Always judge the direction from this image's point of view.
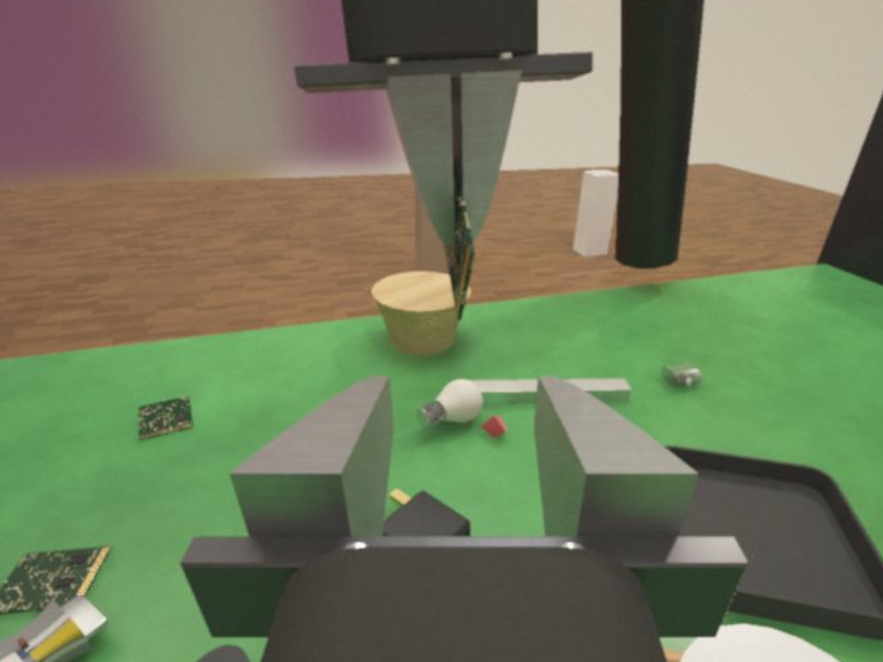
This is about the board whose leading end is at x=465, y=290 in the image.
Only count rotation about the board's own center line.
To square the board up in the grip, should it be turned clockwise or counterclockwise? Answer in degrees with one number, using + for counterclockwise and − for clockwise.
5
